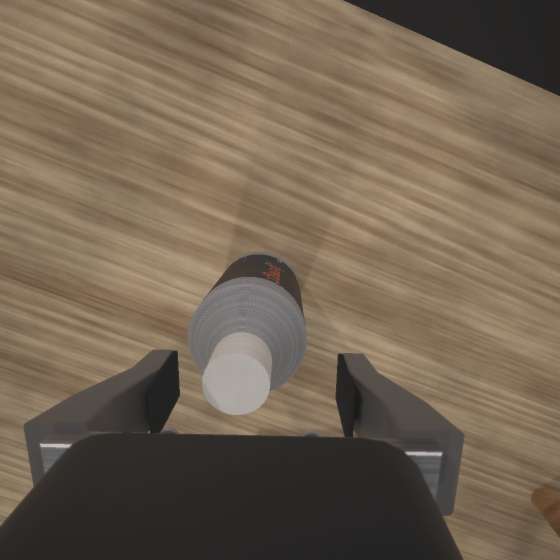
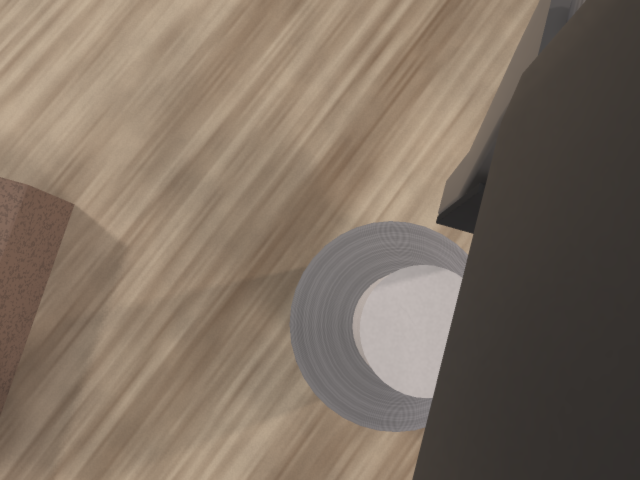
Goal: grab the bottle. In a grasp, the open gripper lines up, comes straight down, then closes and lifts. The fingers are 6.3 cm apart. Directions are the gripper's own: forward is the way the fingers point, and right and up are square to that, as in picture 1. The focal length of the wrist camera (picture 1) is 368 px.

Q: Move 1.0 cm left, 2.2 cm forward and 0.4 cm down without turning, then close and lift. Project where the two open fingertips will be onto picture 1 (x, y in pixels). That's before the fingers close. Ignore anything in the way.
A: (170, 357) and (307, 360)

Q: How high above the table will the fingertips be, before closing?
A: 13.1 cm

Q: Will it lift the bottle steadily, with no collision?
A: Yes.

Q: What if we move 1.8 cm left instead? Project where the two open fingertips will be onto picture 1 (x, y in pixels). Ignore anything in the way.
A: (134, 372) and (291, 375)

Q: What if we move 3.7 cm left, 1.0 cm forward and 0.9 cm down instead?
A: (101, 379) and (246, 381)

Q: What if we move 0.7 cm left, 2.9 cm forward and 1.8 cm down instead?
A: (184, 378) and (313, 381)

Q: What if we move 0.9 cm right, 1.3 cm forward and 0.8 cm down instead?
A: (208, 376) and (352, 379)
